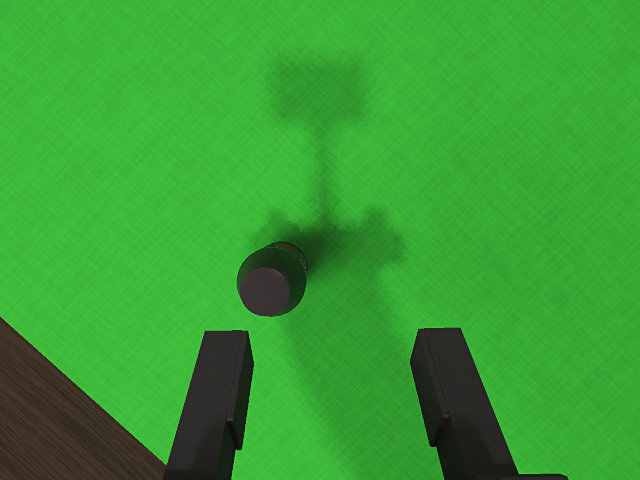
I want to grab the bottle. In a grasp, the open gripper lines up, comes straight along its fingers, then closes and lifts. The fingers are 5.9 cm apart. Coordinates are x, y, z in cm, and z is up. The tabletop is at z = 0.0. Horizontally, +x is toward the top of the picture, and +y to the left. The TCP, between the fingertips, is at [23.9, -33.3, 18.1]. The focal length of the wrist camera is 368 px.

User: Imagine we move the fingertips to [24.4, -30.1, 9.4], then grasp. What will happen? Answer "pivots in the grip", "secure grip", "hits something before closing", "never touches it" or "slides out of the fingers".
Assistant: secure grip
